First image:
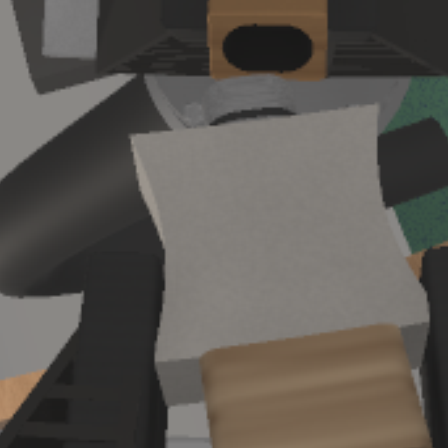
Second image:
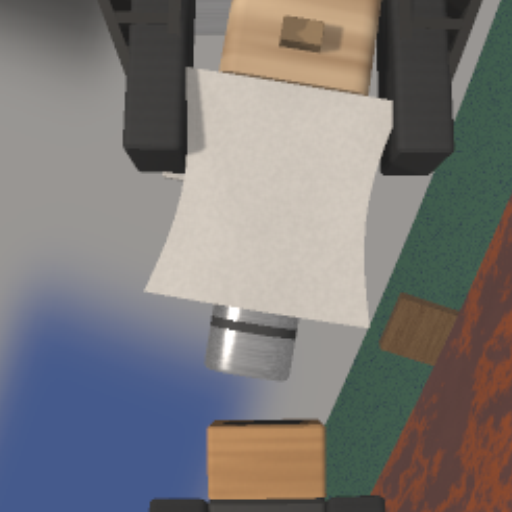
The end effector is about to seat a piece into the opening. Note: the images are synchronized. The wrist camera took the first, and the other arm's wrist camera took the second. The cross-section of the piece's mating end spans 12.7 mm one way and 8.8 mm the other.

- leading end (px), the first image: (246, 95)
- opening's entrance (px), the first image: (267, 48)
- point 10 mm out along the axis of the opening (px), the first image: (266, 96)
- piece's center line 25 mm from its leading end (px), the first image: (275, 245)
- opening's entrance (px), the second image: (266, 422)
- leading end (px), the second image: (246, 373)
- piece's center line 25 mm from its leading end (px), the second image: (273, 206)
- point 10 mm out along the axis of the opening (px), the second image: (265, 356)
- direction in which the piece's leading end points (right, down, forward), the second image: [-0.16, 0.97, -0.17]
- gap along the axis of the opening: 7.5 mm
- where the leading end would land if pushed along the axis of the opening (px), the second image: (246, 423)
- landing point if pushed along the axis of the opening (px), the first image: (248, 60)
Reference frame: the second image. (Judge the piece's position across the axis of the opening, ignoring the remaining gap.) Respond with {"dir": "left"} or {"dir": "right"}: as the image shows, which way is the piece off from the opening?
{"dir": "left"}
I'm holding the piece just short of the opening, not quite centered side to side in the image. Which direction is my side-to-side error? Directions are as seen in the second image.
Leftward.
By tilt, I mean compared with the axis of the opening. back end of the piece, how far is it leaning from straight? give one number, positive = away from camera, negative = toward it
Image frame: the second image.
-6°
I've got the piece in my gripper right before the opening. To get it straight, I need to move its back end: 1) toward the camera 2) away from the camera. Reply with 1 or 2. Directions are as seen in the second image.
2
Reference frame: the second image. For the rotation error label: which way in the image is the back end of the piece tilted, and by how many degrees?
Right, 10°
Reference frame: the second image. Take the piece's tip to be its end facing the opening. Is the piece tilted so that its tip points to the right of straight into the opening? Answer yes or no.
no
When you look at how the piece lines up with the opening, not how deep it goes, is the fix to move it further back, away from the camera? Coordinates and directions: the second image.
Yes
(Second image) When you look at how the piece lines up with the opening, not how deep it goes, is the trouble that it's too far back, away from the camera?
No
